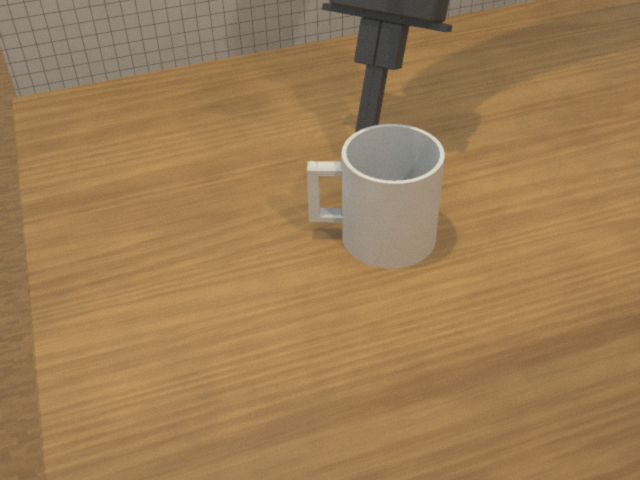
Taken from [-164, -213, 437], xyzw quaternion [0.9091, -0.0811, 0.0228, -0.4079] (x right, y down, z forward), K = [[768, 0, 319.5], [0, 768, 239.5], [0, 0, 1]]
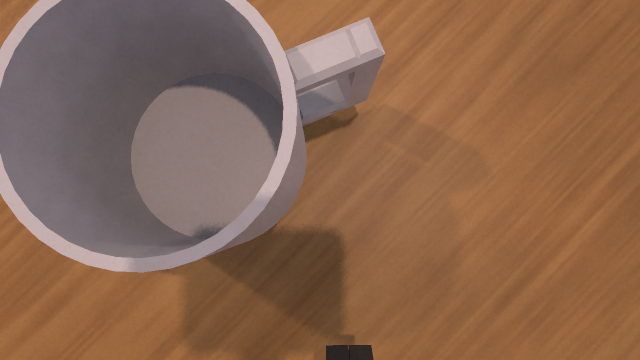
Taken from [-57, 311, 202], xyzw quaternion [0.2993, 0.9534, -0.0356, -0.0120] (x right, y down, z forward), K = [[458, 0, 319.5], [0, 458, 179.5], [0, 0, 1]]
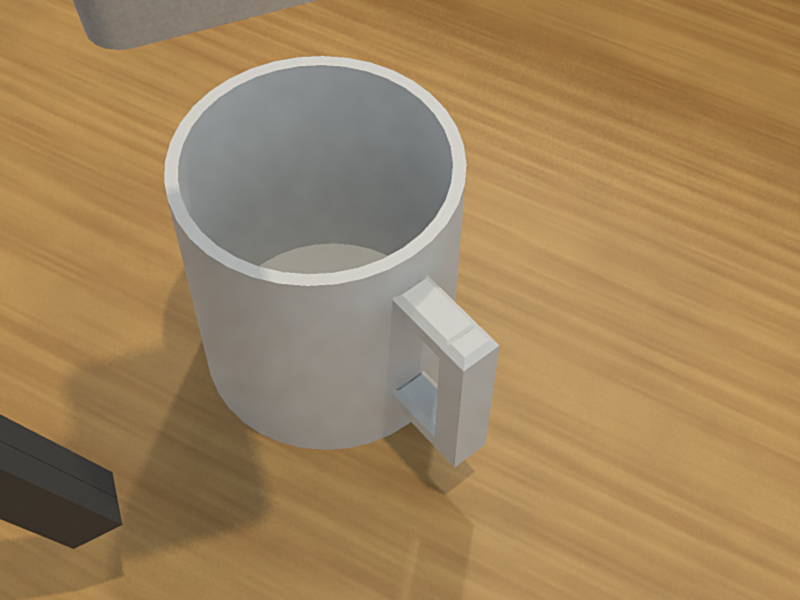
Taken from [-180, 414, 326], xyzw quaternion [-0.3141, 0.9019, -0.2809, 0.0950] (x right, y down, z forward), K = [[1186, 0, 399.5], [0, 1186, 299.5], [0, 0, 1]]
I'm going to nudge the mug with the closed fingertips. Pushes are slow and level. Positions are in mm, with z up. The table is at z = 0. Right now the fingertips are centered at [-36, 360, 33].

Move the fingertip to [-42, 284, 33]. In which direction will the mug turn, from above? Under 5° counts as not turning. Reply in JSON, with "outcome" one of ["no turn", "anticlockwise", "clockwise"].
{"outcome": "no turn"}
